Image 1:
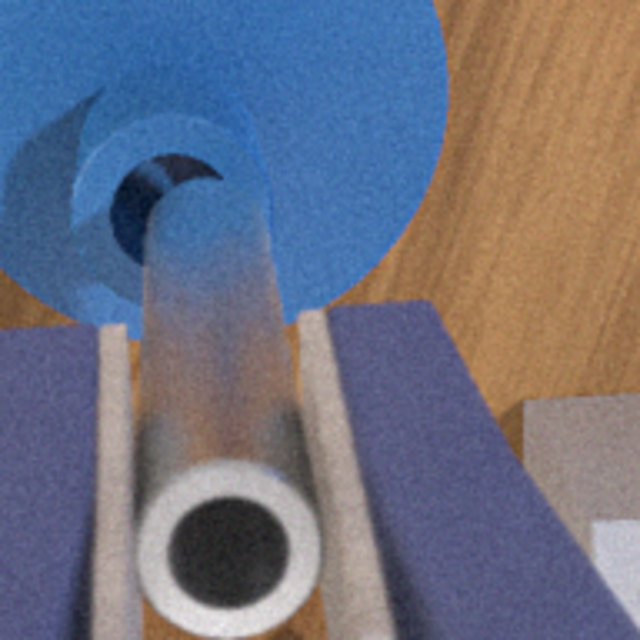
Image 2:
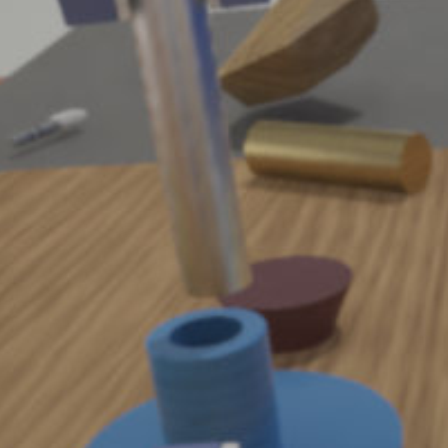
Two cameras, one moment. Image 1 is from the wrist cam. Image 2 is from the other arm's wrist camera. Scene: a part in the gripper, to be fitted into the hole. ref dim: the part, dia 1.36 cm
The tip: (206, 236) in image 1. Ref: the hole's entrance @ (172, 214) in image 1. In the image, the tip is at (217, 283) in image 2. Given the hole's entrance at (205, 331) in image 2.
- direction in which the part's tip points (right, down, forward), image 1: [-0.05, -0.18, 0.98]
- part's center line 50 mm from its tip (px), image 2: (172, 27)
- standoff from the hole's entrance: 9.6 mm
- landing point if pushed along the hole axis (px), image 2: (223, 328)
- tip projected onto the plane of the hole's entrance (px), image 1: (203, 212)
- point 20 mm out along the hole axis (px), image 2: (190, 236)
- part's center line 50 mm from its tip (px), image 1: (219, 416)
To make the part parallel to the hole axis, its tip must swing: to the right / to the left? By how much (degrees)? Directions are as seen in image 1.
left, 1°
